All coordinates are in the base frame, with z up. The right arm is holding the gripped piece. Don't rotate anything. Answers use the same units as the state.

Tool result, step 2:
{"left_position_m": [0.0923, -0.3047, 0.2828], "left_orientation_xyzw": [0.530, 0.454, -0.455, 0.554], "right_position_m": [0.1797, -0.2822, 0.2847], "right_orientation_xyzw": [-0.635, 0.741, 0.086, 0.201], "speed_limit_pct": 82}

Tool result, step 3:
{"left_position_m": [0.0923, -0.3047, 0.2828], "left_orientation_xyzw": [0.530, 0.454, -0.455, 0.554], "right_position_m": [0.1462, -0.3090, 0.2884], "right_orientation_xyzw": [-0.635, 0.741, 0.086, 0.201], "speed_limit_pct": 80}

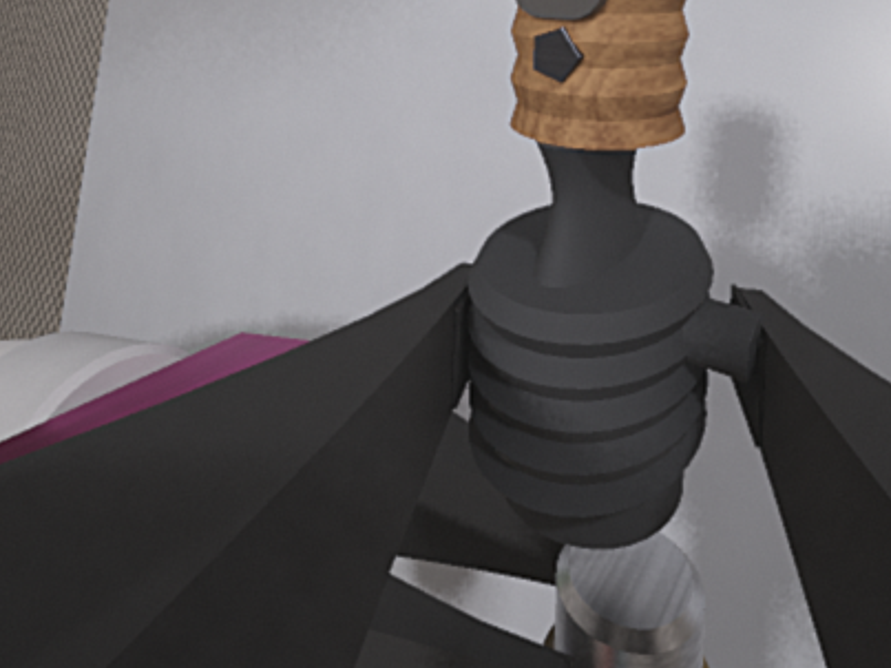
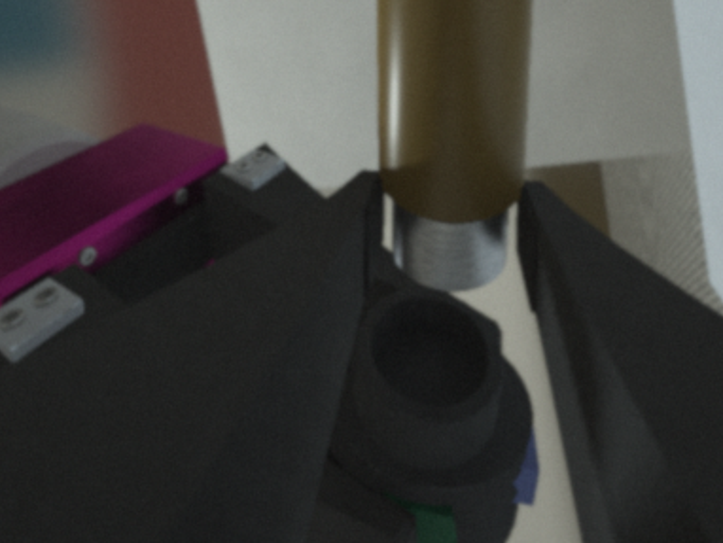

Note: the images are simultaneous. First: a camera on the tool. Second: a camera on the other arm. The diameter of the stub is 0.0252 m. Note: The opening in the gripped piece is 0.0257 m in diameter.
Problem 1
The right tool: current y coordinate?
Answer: -0.3090
